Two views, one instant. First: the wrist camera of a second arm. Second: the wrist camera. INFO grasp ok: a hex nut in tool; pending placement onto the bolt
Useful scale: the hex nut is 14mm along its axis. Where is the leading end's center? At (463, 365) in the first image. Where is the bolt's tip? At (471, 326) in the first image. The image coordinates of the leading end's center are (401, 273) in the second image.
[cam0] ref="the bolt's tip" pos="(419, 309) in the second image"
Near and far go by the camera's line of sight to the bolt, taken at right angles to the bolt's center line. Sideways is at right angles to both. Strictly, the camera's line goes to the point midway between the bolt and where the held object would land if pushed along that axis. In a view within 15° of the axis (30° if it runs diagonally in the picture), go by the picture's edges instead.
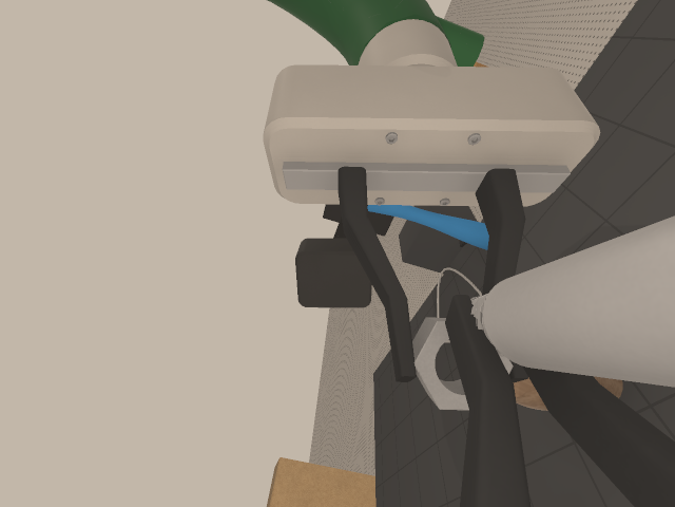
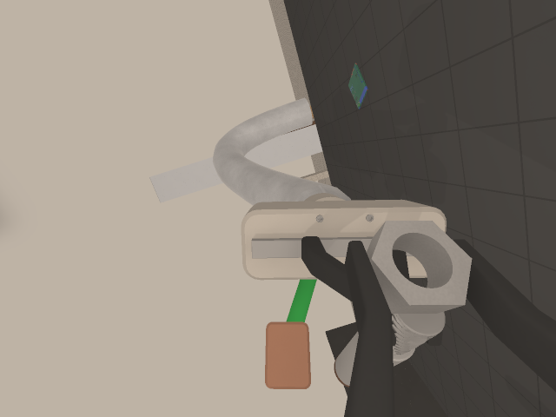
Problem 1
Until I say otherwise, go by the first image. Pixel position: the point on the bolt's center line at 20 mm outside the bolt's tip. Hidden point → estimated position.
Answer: (448, 329)
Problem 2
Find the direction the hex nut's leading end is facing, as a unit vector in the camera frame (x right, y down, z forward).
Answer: [-0.03, -0.13, -0.99]
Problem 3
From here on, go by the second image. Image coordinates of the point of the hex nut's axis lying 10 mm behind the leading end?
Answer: (415, 262)
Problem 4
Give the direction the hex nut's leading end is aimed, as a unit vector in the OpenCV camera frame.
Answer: [-0.01, 0.53, 0.85]
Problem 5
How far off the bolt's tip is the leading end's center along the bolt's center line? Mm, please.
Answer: 2.4 mm
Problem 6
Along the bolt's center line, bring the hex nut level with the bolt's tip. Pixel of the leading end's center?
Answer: (399, 276)
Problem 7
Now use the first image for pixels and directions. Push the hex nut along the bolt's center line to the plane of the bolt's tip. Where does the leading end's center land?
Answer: (466, 365)
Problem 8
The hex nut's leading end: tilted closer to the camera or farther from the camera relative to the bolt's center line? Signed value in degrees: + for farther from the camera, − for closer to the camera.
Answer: -1.6
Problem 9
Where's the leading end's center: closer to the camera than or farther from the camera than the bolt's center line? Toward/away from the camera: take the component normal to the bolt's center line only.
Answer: closer
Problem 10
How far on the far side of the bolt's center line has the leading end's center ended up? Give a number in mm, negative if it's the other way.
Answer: -2.5
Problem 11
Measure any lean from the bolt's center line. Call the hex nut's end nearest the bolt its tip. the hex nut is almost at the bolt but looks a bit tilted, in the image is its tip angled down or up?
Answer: its tip is angled down.
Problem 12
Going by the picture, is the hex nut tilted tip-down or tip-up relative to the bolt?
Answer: tip-down
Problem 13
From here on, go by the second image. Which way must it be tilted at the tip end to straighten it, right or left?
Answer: right
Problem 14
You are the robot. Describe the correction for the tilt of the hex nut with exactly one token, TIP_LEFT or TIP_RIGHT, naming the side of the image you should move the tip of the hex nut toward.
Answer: TIP_RIGHT
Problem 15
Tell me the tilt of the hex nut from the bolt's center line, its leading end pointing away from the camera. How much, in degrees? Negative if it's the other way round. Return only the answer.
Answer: +4.3
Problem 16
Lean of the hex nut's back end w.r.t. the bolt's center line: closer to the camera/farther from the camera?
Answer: closer
